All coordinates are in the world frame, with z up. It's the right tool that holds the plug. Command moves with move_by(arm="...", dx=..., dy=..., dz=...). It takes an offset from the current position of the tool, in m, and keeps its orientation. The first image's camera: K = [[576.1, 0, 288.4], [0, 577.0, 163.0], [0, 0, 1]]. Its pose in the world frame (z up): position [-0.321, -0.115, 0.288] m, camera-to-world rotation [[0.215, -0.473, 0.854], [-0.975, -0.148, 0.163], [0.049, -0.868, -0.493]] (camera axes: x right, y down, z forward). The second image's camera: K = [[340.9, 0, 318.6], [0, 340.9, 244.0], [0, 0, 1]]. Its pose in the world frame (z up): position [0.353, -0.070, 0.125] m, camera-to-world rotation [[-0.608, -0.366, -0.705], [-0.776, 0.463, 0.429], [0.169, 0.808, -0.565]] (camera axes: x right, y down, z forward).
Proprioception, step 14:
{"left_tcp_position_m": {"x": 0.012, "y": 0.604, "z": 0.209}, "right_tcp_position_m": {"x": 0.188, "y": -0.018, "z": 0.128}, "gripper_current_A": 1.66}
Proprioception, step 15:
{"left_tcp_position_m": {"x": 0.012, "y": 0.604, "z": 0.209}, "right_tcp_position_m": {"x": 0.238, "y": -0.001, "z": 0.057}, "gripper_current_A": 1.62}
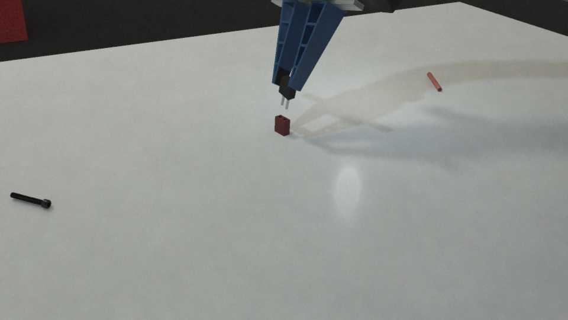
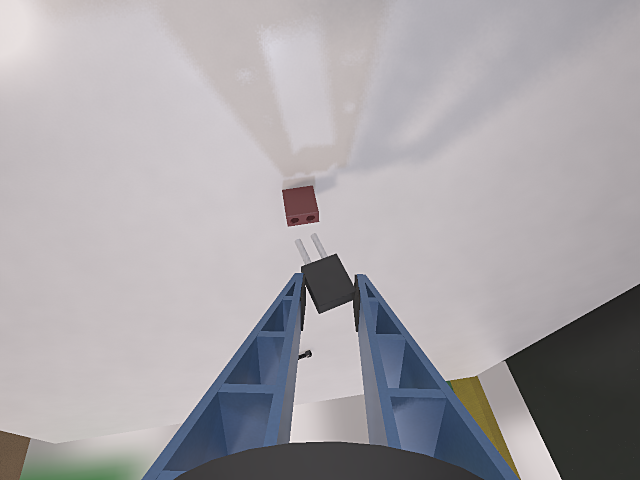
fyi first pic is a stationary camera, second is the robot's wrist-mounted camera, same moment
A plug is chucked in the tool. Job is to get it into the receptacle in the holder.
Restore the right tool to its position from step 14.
move_by(arm="right", dx=-0.050, dy=-0.017, dz=0.071)
